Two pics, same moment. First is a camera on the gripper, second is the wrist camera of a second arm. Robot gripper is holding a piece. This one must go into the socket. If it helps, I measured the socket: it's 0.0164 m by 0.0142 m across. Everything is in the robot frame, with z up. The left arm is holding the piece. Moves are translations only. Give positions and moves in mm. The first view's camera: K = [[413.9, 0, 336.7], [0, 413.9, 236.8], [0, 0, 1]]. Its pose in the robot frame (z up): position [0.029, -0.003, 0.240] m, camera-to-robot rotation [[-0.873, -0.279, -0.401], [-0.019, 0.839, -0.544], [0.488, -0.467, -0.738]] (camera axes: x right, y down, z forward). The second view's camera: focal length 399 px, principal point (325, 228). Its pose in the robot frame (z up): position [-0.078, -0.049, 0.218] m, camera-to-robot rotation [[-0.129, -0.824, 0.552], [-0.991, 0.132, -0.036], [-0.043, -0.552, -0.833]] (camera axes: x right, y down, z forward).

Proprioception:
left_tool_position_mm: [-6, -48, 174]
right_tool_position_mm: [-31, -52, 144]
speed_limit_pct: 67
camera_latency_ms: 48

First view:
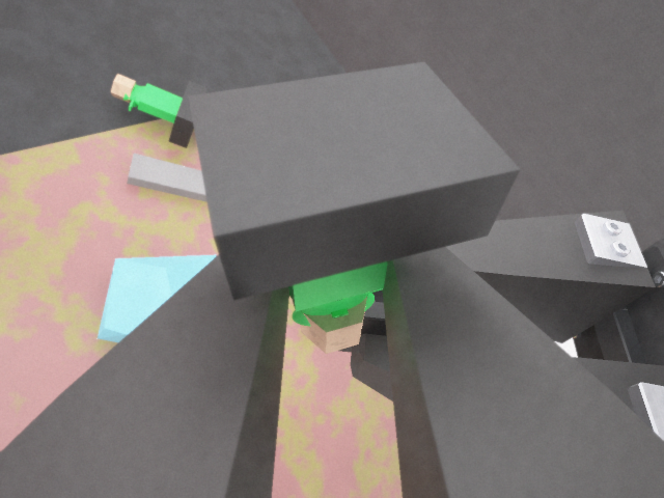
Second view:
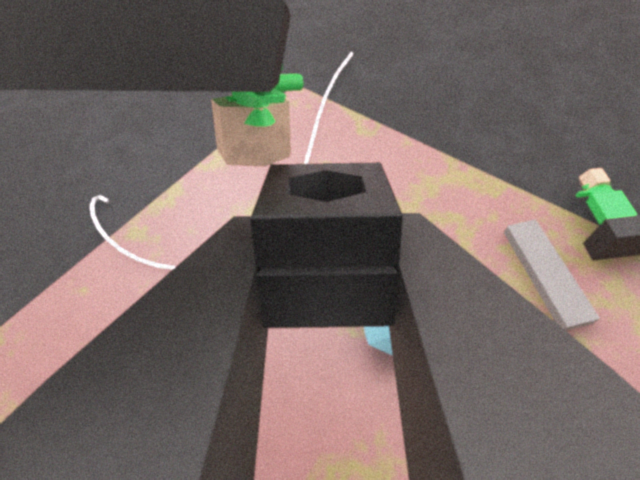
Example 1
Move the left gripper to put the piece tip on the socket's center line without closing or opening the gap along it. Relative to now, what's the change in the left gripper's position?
[-14, -14, 6]
